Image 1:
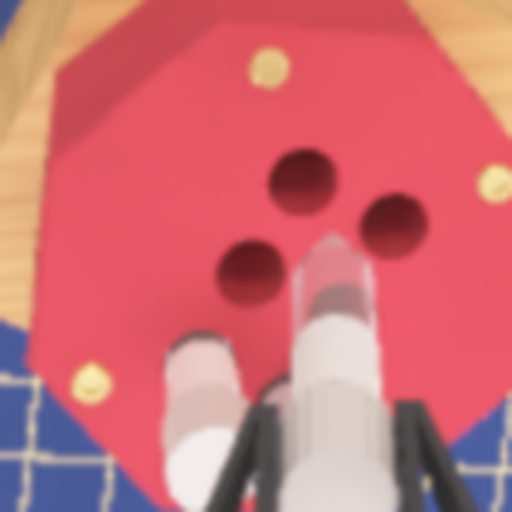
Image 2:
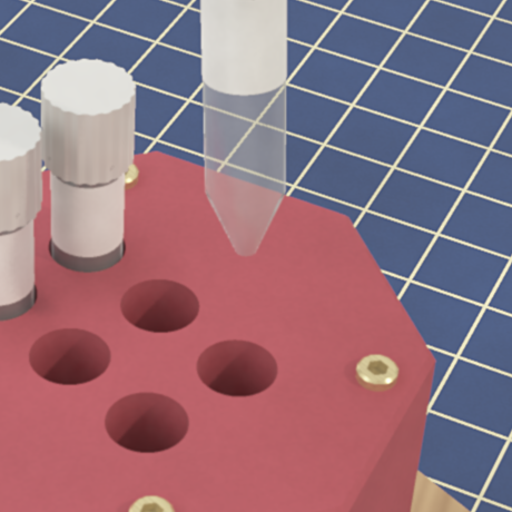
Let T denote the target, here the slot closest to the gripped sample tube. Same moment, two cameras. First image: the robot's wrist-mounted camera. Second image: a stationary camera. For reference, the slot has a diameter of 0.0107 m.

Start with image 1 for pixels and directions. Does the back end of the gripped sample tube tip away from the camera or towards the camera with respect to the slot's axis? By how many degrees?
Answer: away, 4°
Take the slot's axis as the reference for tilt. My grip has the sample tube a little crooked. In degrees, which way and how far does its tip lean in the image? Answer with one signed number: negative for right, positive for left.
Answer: -10°
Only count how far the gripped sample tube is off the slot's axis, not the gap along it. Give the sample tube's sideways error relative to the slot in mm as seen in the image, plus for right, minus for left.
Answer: +1.1 mm
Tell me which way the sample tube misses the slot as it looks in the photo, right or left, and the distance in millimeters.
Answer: Right, 1.1 millimeters
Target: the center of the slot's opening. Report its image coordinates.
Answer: [303, 182]
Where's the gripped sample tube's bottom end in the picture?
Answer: [332, 242]
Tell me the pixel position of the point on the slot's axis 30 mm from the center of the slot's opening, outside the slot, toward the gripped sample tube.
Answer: [335, 274]
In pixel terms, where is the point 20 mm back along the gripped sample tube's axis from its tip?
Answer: [334, 331]
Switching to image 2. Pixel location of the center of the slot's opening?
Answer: [237, 367]
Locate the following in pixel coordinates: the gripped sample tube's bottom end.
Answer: [246, 251]
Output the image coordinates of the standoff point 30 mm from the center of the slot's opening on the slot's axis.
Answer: [250, 190]
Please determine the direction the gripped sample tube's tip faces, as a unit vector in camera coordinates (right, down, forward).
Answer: [-0.01, 0.85, 0.52]
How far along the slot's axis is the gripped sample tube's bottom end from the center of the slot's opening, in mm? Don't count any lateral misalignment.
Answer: 21.2 mm
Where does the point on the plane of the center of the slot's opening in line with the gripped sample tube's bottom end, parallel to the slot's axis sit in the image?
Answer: [236, 373]
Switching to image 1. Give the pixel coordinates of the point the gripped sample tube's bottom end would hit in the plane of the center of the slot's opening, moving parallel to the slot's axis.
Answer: [310, 180]
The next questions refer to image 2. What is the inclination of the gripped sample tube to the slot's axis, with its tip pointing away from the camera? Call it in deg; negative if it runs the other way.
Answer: -9
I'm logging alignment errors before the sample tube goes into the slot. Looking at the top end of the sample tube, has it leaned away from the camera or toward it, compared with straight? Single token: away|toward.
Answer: away
